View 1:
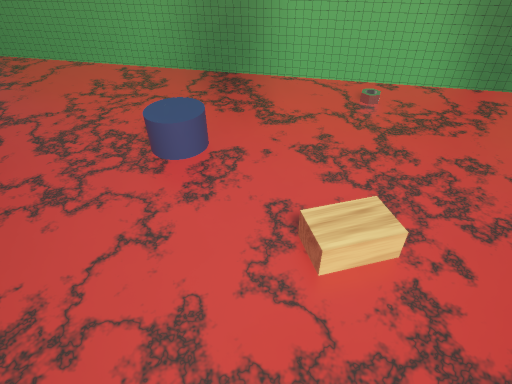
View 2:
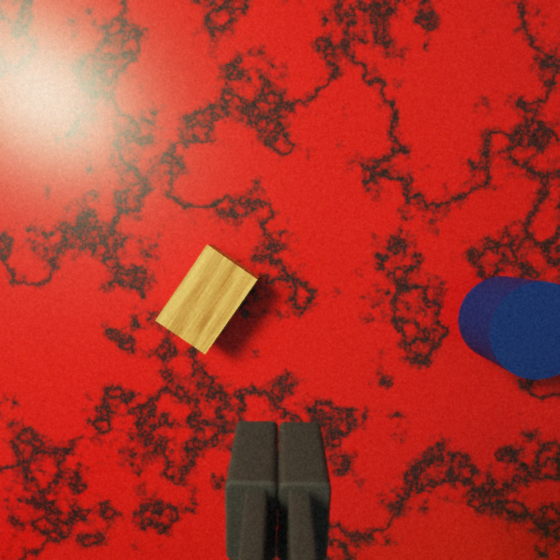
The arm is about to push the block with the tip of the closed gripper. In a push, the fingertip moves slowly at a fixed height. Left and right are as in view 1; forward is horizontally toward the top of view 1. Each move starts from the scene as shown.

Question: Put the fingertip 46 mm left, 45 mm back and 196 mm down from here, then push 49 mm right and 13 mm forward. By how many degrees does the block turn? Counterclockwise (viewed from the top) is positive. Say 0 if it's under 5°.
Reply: -15

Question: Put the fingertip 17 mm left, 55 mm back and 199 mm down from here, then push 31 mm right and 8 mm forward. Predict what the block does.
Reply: It slides along with almost no turn.

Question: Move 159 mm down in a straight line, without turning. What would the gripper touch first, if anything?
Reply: Nothing

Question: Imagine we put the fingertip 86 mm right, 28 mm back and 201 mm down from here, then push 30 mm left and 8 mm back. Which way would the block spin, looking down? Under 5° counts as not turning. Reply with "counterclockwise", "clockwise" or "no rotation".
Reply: no rotation

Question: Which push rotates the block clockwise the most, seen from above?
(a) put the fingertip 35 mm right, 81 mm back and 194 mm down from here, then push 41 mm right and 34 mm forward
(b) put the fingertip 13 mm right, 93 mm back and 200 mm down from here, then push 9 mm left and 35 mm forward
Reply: (b)

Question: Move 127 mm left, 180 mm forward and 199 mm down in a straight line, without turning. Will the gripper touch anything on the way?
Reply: Yes

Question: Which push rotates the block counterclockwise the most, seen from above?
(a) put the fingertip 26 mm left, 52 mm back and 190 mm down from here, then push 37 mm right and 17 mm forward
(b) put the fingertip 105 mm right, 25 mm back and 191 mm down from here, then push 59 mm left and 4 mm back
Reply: (b)
